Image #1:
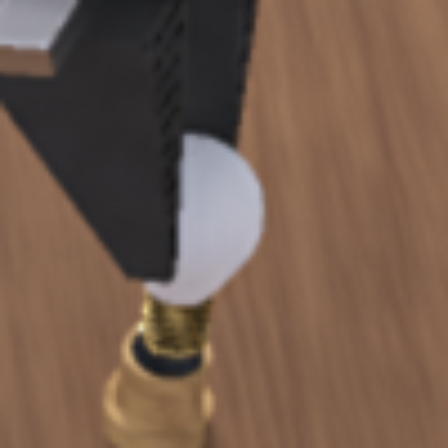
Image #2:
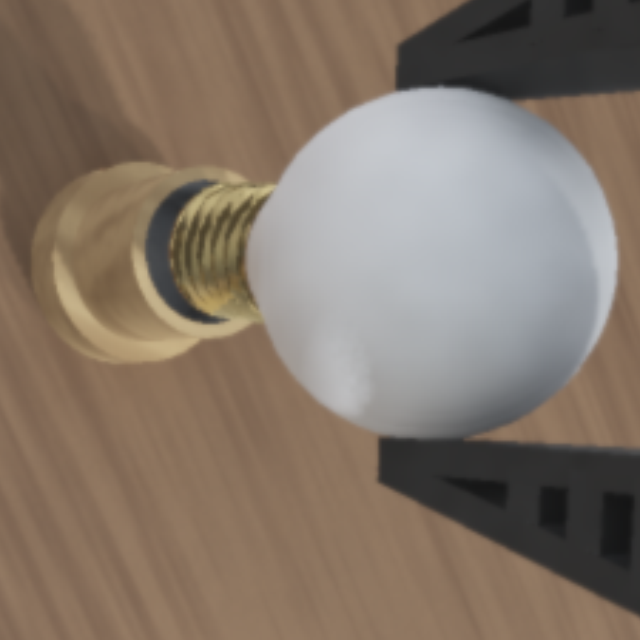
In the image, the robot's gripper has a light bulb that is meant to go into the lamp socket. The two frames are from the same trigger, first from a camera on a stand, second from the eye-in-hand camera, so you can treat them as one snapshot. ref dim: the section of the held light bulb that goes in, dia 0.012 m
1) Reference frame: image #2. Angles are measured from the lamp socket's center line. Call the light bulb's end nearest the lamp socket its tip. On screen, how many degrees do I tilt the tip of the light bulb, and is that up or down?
8°, down
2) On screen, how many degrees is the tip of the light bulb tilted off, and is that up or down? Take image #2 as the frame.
8°, up
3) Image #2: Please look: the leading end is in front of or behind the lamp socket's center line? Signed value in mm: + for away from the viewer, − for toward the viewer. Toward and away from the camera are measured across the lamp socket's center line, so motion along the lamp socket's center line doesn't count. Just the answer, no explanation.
-0.8
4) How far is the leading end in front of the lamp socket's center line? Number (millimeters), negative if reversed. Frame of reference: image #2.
0.8
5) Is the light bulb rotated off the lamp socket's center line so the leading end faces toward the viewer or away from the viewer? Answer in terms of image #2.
Toward
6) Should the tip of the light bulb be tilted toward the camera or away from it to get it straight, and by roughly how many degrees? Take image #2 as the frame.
Away from the camera, 4°
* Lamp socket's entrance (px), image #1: [167, 351]
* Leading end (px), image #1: [175, 337]
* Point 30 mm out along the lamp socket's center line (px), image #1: [189, 231]
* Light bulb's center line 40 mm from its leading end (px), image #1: [192, 150]
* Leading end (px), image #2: [222, 250]
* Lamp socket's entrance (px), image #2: [209, 252]
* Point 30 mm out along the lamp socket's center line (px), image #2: [407, 221]
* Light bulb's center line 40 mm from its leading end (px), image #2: [561, 276]
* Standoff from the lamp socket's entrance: 3.8 mm
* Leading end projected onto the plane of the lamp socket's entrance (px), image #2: [201, 253]
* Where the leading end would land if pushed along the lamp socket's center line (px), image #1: [172, 352]
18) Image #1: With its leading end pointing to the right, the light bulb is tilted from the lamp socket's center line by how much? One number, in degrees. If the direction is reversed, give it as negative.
4
